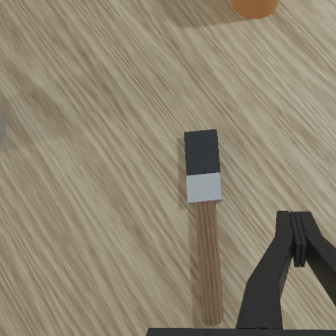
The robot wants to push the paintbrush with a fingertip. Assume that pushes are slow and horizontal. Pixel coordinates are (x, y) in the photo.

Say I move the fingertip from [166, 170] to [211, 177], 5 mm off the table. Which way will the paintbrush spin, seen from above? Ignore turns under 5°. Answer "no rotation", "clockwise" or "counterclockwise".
clockwise
